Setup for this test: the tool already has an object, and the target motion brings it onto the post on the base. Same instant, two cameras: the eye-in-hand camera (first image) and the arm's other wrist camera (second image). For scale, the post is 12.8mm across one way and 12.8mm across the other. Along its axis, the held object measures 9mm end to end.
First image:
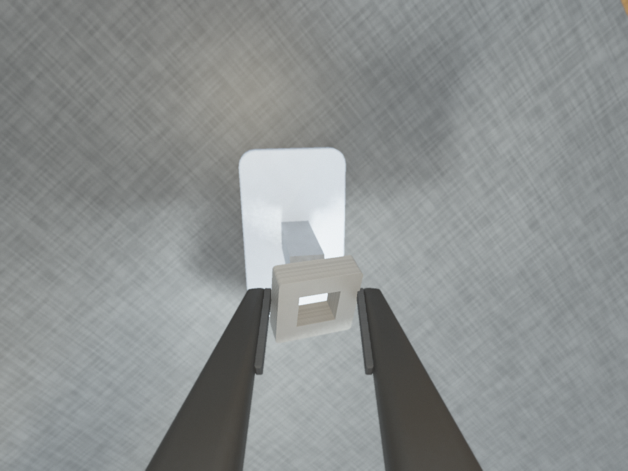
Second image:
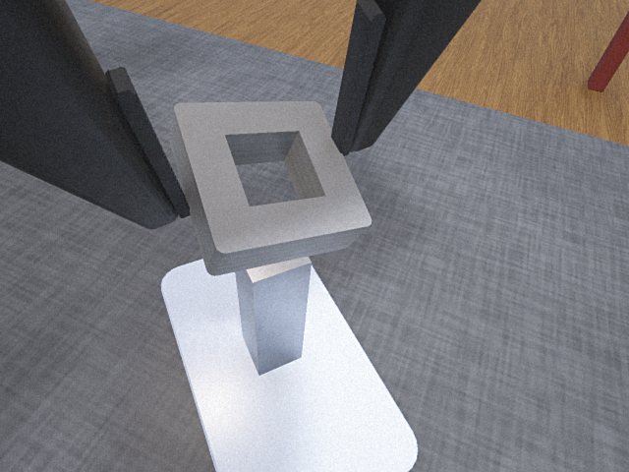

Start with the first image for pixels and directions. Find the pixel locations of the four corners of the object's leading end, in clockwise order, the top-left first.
(272, 265), (352, 253), (341, 310), (269, 323)
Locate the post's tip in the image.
(307, 271)
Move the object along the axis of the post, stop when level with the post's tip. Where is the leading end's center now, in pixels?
(303, 270)
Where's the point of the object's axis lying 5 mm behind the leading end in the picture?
(314, 300)
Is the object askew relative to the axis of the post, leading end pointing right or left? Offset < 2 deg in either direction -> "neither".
Left
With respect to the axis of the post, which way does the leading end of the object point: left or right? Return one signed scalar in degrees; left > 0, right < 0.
4
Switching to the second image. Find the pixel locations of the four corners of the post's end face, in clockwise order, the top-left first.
(230, 237), (286, 220), (311, 262), (252, 282)
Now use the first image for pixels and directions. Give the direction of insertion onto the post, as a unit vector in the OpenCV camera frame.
[-0.15, -0.32, 0.93]
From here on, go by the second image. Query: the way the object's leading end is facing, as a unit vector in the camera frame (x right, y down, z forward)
[-0.36, 0.44, 0.82]
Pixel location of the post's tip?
(270, 249)
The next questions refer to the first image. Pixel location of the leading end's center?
(309, 289)
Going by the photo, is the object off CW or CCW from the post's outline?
It's off 2° CW.
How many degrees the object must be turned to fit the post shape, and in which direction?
2° counterclockwise
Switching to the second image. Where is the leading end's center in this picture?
(262, 194)
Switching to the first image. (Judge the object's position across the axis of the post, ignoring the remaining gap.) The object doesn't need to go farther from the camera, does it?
Yes, it does.
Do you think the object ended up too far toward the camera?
Yes
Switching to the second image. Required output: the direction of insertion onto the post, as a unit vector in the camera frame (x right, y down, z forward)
[-0.07, 0.67, 0.74]
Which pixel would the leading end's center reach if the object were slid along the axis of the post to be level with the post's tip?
(263, 250)
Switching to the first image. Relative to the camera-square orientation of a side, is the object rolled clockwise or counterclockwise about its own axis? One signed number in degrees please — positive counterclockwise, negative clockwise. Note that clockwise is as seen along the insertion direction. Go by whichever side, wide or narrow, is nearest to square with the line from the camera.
-21
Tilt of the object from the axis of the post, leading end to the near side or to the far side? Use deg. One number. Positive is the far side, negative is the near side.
-21
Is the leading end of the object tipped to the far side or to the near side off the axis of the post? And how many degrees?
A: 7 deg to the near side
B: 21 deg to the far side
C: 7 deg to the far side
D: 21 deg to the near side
D
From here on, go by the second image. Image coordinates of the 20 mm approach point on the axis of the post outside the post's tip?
(269, 174)
